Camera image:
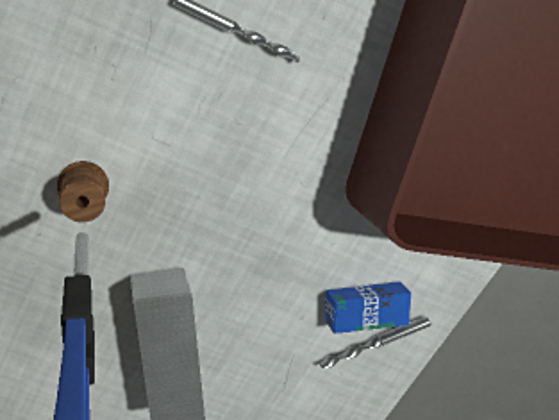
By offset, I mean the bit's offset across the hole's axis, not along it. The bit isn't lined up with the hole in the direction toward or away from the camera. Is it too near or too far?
Too far
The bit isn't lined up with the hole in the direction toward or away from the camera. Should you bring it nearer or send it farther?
Nearer
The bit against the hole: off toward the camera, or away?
away
